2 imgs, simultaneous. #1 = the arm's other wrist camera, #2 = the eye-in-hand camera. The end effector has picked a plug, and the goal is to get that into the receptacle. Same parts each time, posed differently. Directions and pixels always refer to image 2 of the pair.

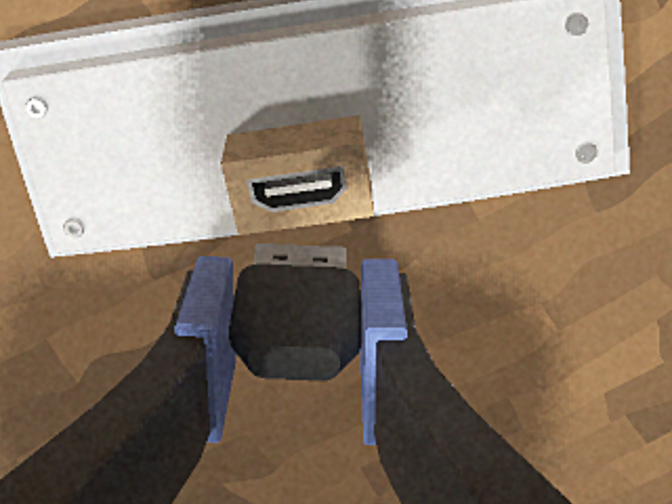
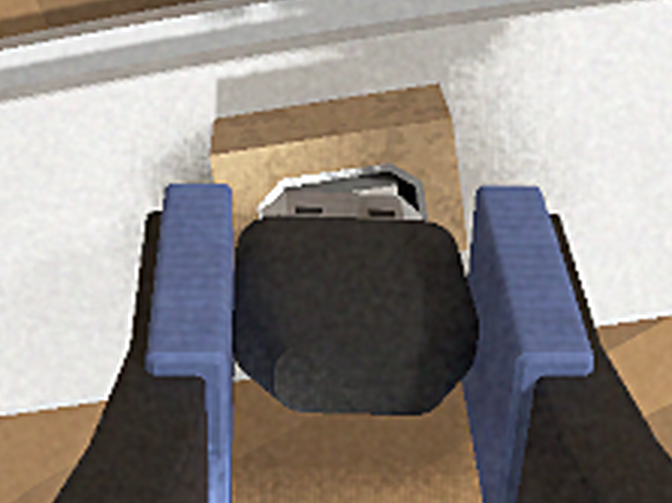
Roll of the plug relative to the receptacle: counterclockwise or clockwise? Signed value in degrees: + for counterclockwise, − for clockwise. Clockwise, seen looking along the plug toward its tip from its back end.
-12

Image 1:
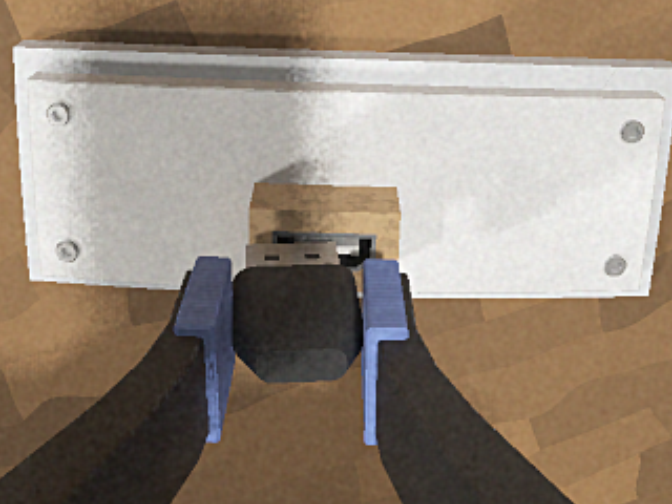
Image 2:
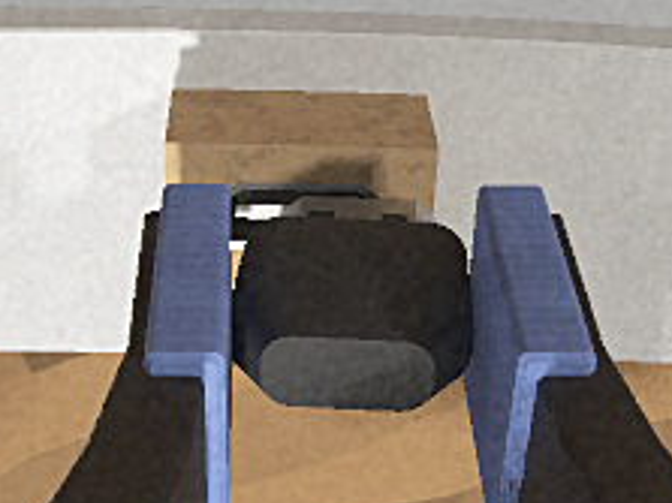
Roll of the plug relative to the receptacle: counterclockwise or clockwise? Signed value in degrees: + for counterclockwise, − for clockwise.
+1

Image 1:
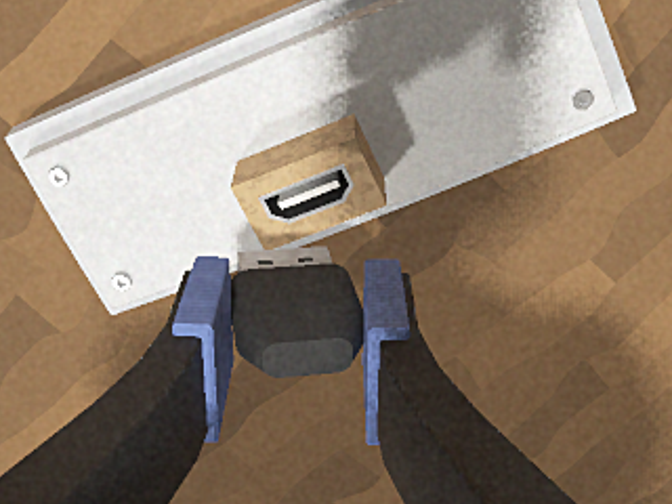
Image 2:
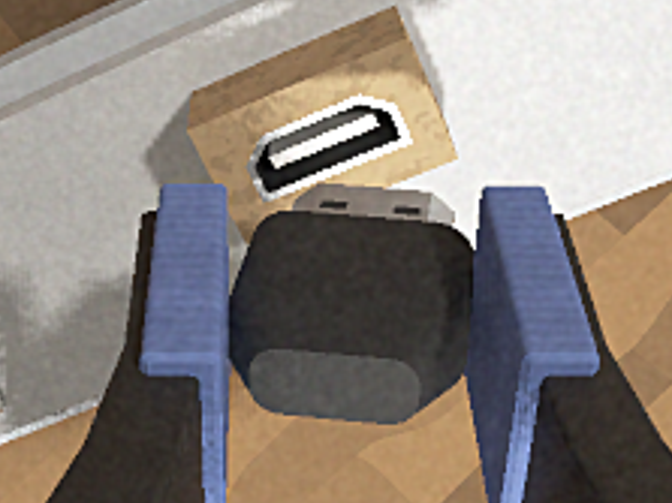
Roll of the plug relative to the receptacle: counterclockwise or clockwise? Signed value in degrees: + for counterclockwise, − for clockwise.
-25
